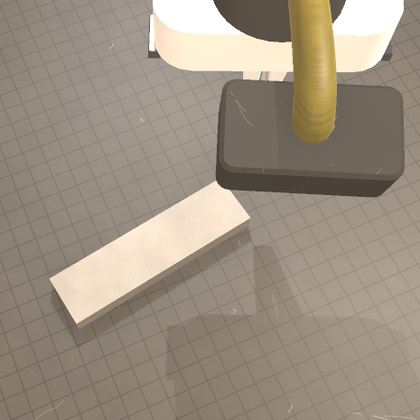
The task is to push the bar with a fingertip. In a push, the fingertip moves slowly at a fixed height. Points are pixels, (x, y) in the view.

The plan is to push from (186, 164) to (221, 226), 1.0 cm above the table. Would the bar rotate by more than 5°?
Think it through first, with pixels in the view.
In the view, it goes mostly down.
The center of mass is at (151, 251).
The push's line passes right of the center of mass.
Pushing down, right of the center of mass, turns it clockwise.
Answer: Yes.
